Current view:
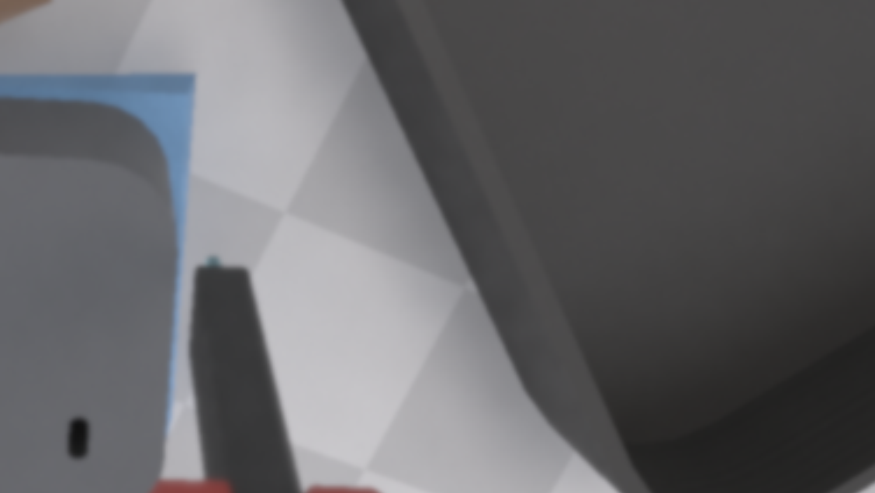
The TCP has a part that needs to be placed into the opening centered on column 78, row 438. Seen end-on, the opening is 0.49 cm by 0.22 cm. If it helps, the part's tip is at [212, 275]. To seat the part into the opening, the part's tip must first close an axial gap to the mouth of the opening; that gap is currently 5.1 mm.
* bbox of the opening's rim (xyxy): [67, 417, 89, 459]
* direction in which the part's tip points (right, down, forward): [-0.01, -0.27, 0.96]
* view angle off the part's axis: 23°
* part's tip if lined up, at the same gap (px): [77, 463]
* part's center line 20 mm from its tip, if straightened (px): [228, 368]
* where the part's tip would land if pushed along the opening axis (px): [208, 255]
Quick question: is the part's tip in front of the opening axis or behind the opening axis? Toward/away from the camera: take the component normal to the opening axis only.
in front
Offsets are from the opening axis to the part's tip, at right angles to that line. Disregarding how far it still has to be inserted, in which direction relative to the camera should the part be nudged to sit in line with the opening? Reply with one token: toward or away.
away
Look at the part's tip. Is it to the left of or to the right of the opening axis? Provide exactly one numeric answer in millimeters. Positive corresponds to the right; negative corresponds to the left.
14.2
